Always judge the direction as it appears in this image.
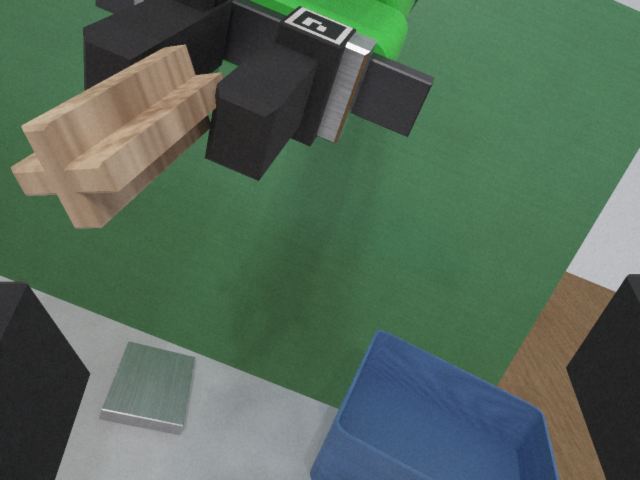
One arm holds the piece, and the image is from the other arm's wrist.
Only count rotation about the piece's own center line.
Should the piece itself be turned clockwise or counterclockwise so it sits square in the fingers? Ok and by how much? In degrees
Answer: 29° clockwise
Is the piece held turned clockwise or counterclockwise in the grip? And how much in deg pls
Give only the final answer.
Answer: 29° counterclockwise
